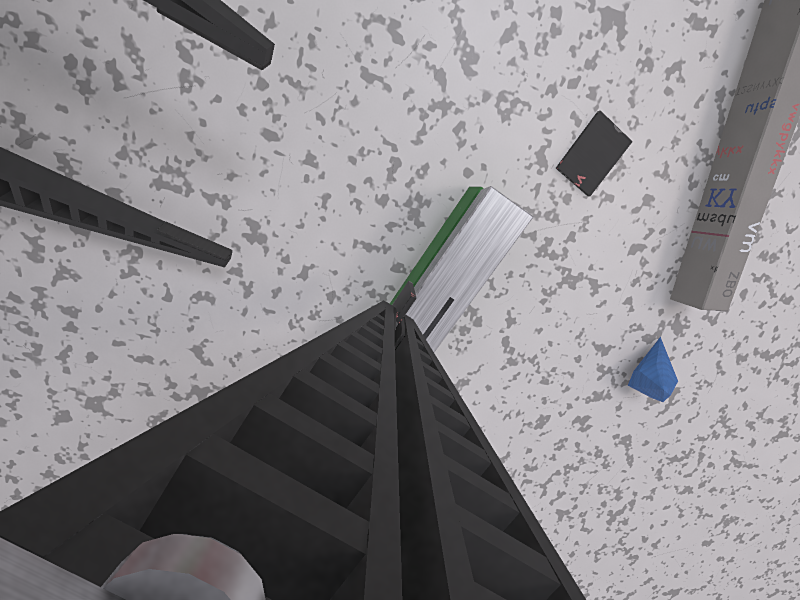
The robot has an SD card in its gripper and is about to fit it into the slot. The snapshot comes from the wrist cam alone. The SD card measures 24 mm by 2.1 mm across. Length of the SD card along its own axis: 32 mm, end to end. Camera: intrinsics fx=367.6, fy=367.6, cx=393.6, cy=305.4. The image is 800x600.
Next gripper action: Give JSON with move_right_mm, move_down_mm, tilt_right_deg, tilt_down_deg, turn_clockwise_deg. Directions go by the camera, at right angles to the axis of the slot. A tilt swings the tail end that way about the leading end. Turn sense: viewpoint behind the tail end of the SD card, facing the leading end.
{"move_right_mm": 18.0, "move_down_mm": 7.6, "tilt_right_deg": 0, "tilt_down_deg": 0, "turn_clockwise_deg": 0}
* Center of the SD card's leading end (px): [394, 304]
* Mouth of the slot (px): [436, 320]
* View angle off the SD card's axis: 13°
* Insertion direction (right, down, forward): [0.01, -0.22, 0.98]
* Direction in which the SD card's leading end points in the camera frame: [0.01, -0.22, 0.98]
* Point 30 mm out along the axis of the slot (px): [444, 342]
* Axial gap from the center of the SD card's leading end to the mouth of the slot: 2 mm
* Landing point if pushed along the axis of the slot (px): [394, 303]
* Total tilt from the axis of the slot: 0°
